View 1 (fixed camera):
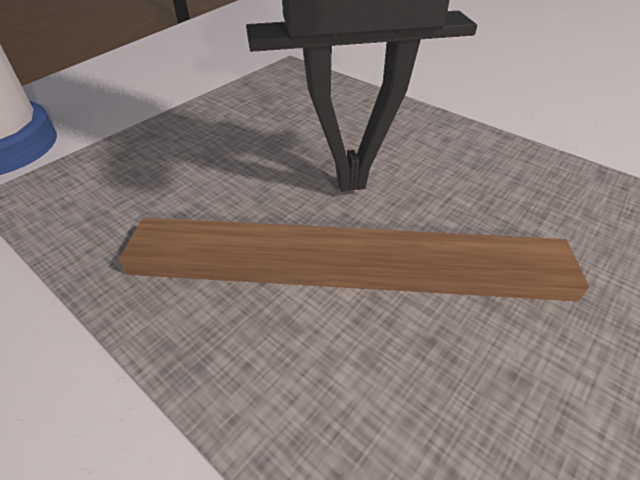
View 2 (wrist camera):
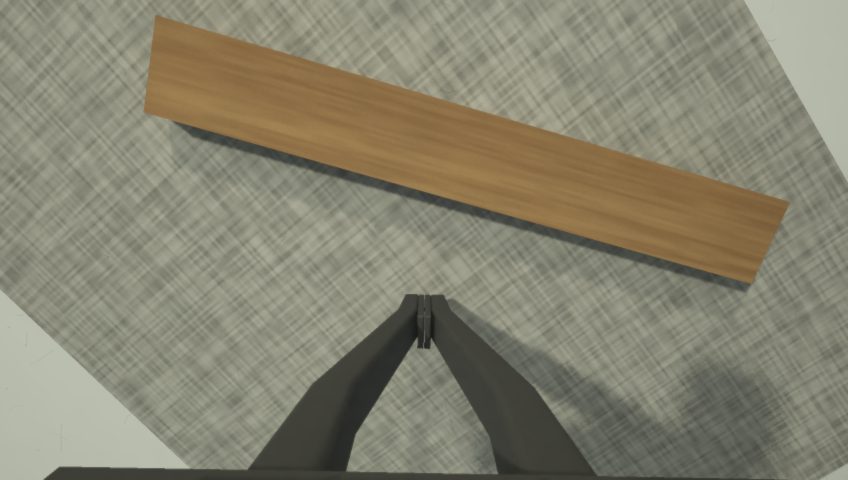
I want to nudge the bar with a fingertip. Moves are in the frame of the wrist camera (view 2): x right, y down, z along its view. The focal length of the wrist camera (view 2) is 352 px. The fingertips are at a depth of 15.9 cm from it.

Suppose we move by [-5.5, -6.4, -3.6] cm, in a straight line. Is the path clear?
Yes.
